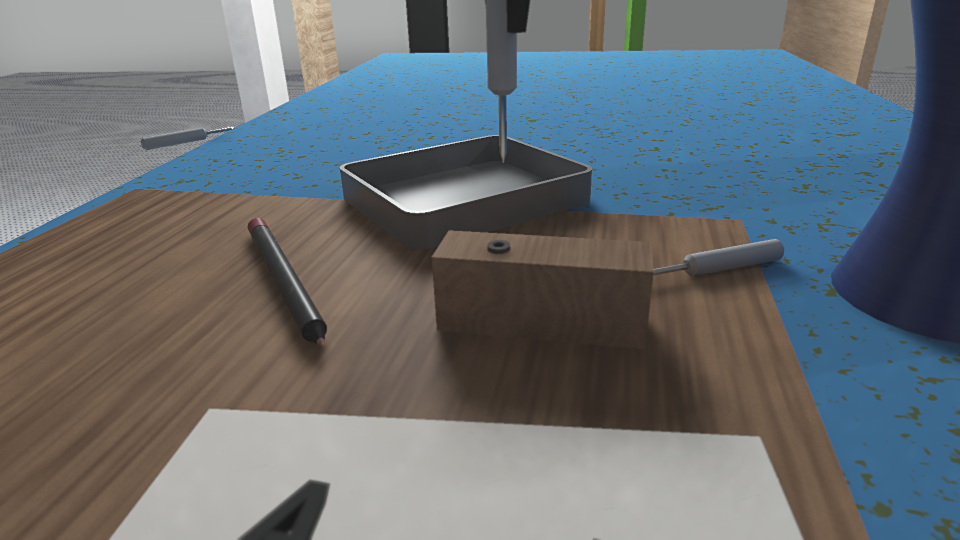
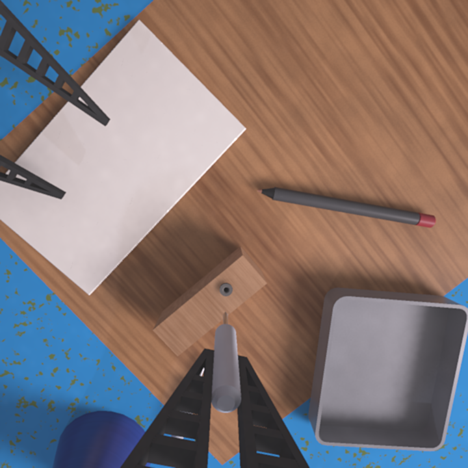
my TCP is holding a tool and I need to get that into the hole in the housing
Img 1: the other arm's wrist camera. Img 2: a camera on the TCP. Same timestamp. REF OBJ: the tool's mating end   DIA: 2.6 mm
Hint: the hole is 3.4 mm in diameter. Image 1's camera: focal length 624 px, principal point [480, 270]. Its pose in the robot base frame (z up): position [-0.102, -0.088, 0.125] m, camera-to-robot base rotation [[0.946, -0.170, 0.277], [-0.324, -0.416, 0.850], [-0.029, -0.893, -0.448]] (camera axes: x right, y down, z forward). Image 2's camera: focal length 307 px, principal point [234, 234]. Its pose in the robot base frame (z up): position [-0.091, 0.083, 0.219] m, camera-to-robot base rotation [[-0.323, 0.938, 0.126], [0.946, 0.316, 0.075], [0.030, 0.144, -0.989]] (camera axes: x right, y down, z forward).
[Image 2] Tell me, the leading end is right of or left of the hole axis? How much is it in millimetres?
0.5 mm left

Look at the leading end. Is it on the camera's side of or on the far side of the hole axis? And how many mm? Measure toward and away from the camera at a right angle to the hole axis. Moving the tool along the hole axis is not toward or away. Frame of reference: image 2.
2.2 mm to the far side

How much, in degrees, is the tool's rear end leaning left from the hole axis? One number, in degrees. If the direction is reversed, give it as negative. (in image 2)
0

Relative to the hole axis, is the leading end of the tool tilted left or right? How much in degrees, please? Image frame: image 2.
0 deg
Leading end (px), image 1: [503, 163]
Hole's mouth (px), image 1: [498, 244]
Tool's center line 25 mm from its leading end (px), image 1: [502, 87]
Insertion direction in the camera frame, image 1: [0.03, 0.89, 0.45]
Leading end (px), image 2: [225, 312]
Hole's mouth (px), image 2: [226, 290]
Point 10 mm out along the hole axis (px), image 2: [226, 295]
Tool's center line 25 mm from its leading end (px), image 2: [225, 333]
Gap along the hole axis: 29.8 mm
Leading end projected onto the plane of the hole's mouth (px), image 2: [225, 293]
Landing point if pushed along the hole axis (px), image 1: [504, 243]
